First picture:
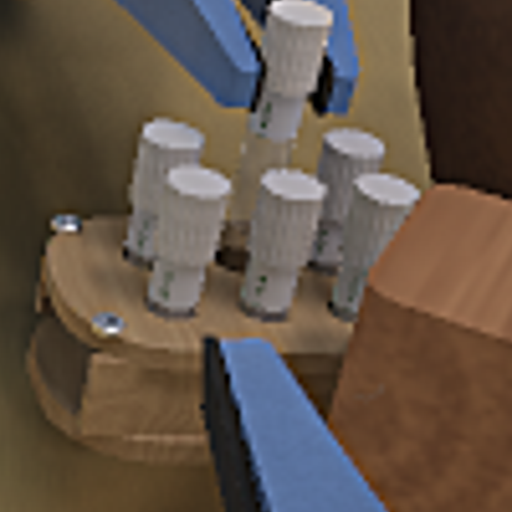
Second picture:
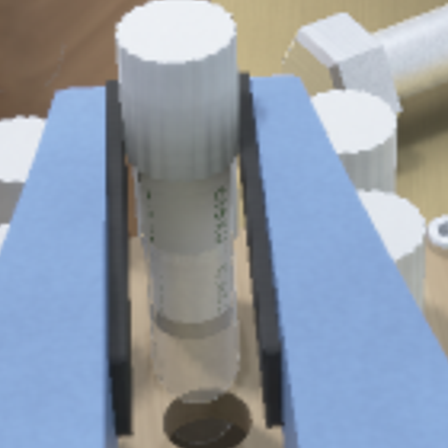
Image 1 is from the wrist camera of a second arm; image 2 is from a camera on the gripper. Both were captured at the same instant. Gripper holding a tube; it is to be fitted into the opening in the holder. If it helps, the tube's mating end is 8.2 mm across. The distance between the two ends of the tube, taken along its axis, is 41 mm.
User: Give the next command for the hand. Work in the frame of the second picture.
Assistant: Tilt the tube's top 2° closer to the camera, pivoting on its tip. Shift the tube 0.7 mm right and 0.9 mm farther from the camera. Then guide it straight in.
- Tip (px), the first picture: (245, 231)
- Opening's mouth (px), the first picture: (236, 259)
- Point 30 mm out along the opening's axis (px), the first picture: (273, 102)
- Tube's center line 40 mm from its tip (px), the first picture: (299, 19)
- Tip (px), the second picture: (198, 390)
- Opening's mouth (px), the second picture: (207, 420)
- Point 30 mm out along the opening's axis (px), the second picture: (193, 184)
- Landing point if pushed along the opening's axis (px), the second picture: (200, 428)
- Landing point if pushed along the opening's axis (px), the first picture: (239, 257)
